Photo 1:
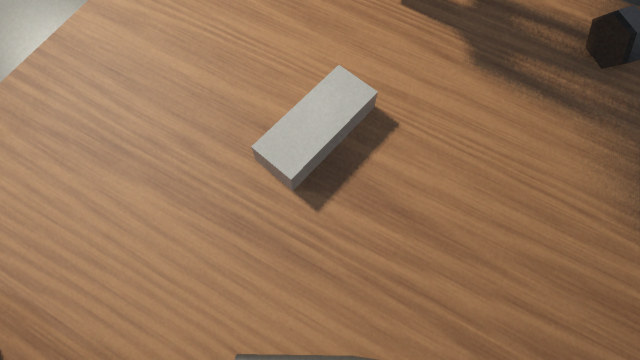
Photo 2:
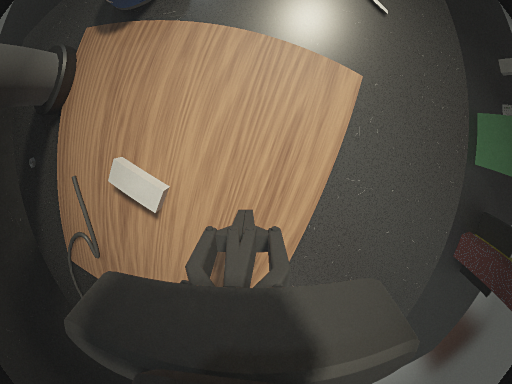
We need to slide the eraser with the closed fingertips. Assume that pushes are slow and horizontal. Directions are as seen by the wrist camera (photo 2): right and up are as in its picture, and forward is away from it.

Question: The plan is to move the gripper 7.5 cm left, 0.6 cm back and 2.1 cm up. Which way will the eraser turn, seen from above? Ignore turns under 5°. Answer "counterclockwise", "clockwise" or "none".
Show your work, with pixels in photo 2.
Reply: The push goes from (245, 216) to (157, 190).
In photo 2, it goes mostly left.
The center of mass is at (136, 183).
The push's line passes through the center of mass.
Pushing left, through the center of mass, slides it with almost no turn.
Answer: none

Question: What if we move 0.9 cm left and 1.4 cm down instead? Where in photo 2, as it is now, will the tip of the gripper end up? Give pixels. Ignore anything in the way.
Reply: (235, 233)

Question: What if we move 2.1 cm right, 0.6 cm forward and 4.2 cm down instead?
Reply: (270, 263)
